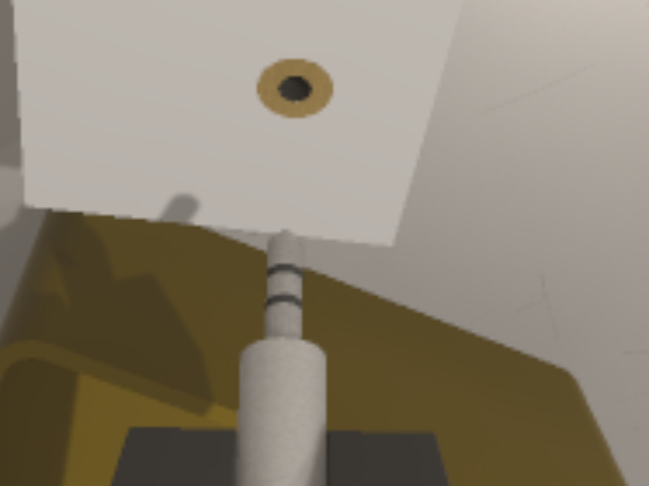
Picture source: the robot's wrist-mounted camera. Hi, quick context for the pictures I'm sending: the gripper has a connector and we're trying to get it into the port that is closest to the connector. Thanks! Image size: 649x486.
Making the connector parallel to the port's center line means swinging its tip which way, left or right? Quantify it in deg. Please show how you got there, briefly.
Tip at [285, 238]
20 mm back along its center line: [282, 415]
If it were straight, that would be at [277, 403]
The difference has a component of 5.0 px right
At about 10.89 px/mm, that's 5.0 / 10.89 = 0.5 mm
Its back end leans asin(0.5 / 20) = 1° that way, so its tip points left
Answer: Right, 1 degree
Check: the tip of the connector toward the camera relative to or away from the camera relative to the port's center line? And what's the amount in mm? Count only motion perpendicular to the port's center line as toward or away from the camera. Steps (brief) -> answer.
Tip at [285, 238], port at [295, 88]
Gap along the axis ≈ 24.0 mm
Pushed straight in, it lands at [293, 74]
Its miss has a component of 14.1 px toward the camera
Scale that way ≈ 7.07 px/mm
Offset = 14.1 / 7.07 = 2.0 mm
Answer: Toward, 2.0 mm
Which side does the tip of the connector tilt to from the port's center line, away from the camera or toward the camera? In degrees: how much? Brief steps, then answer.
If it were straight, the connector would be seen about 48° from end-on
It's seen about 54° from end-on
Its back end leans 54 - 48 = 6° away from the camera, so its tip points toward the camera
Answer: Toward, 6 degrees
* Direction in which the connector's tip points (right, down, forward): [0.02, -0.89, 0.45]
